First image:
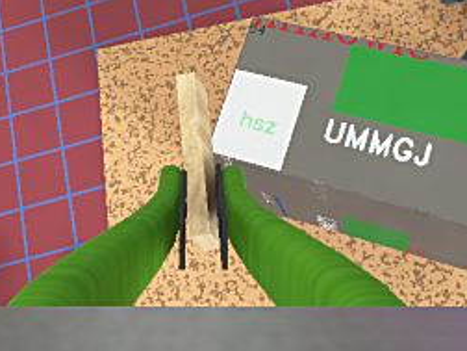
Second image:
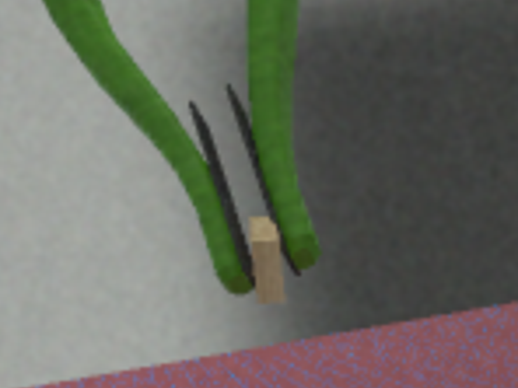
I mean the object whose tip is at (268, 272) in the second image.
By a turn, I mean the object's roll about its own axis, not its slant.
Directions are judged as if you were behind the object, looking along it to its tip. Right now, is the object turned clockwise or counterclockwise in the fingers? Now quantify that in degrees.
counterclockwise, 18°
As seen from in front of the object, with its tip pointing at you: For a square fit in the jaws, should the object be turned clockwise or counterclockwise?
counterclockwise
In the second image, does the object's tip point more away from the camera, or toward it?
toward
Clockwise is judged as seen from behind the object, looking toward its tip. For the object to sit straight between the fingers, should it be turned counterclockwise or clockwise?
clockwise
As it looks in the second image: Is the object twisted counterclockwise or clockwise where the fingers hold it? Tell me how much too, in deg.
clockwise, 18°
